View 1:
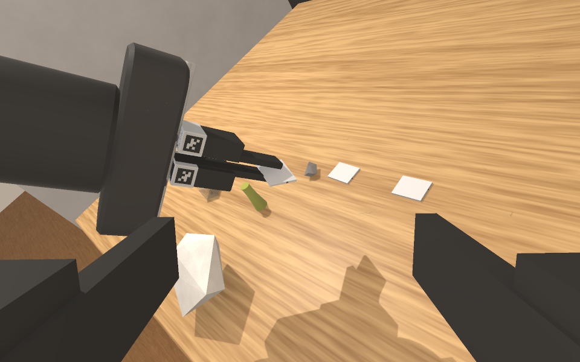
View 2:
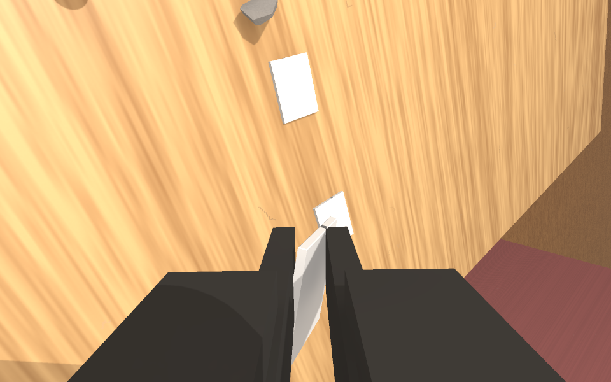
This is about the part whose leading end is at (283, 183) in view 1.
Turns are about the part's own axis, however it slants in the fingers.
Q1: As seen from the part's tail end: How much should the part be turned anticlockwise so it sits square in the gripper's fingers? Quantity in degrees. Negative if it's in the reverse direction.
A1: 20
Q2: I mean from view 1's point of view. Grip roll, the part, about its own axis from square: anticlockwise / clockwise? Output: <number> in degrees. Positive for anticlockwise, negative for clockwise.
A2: 20
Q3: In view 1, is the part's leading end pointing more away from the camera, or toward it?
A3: toward
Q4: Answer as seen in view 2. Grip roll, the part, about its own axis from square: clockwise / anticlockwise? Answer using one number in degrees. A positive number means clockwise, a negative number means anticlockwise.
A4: 20
